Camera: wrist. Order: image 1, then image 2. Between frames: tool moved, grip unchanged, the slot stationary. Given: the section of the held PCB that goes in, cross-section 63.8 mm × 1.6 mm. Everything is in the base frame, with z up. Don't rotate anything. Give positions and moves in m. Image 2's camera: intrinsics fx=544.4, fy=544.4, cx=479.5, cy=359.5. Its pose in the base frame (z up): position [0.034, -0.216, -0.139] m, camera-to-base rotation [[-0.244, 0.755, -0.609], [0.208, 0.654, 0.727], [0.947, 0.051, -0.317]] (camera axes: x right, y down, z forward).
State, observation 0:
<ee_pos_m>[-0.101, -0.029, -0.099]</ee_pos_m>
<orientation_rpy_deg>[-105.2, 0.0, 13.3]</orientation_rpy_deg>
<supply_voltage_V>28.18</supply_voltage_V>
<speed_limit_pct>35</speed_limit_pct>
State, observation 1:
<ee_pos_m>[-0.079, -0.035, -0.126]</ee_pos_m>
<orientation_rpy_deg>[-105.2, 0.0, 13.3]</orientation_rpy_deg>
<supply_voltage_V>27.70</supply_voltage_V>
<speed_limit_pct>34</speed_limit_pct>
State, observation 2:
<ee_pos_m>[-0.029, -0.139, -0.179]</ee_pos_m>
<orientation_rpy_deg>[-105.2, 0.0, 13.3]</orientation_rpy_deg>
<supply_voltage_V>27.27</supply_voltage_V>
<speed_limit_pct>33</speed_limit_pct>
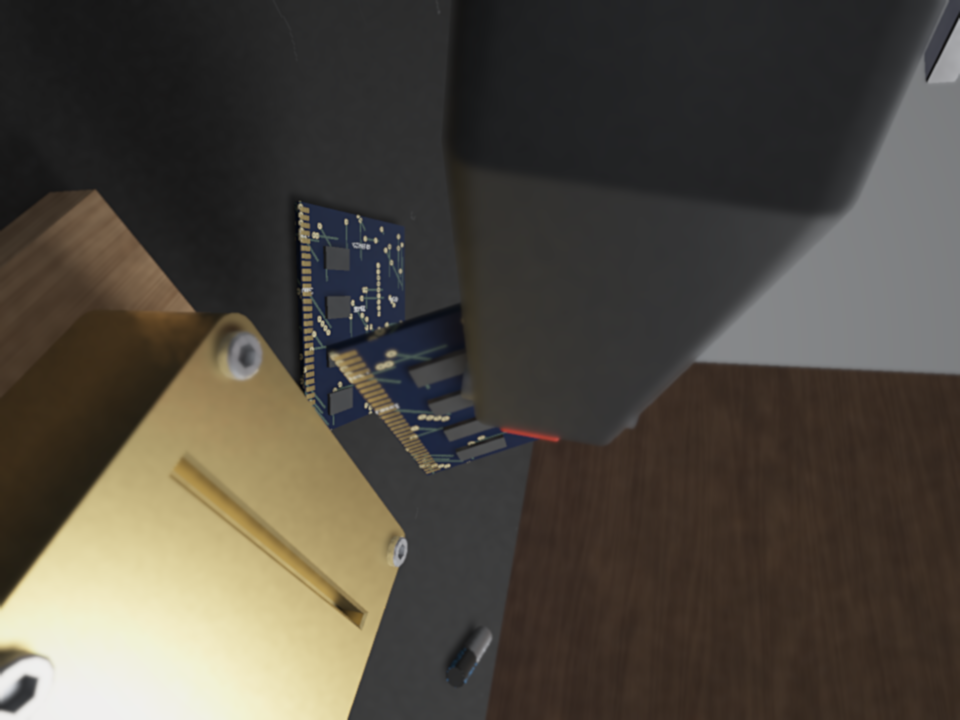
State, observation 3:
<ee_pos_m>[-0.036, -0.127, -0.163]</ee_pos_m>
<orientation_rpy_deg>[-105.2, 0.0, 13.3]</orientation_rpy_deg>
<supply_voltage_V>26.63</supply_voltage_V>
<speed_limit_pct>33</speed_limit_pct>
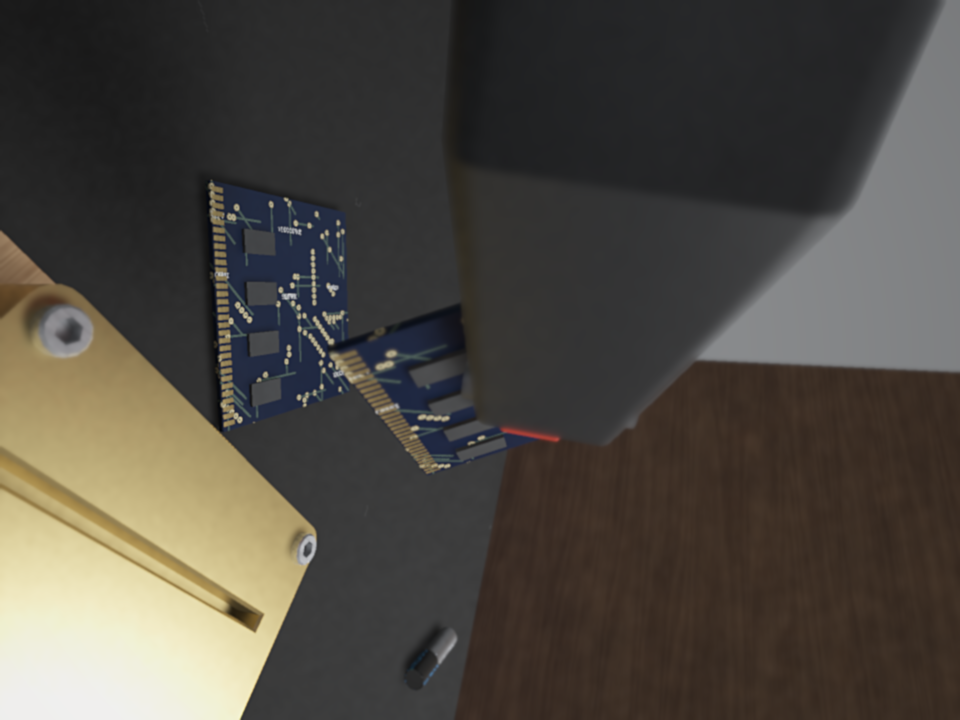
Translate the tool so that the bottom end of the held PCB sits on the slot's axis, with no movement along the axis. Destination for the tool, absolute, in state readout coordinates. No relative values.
[0.001, -0.141, -0.163]
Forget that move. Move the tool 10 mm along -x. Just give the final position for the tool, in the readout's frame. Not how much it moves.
[-0.046, -0.127, -0.163]
